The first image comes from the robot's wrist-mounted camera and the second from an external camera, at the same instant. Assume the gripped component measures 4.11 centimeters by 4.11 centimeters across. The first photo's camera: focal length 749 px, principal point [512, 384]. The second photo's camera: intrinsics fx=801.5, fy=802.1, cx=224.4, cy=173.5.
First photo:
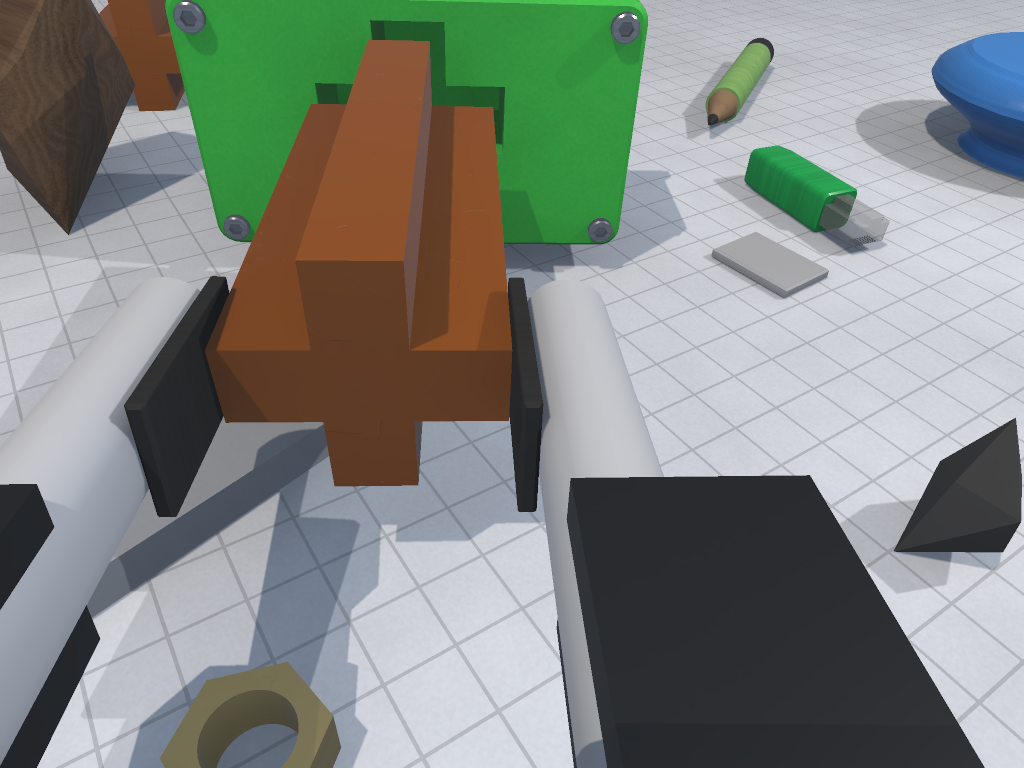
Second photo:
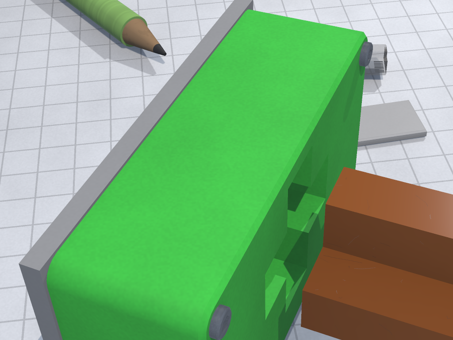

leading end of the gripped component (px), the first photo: [404, 133]
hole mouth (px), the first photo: [412, 119]
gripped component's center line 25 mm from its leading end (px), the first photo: [396, 181]
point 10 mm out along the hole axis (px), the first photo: [410, 136]
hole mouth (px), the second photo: [298, 232]
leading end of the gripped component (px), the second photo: [330, 246]
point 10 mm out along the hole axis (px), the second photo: [337, 243]
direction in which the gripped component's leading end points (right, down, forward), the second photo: [-0.91, -0.25, 0.32]
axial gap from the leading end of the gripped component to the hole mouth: 8.8 mm
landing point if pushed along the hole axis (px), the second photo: [296, 236]
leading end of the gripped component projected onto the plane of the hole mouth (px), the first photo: [406, 119]
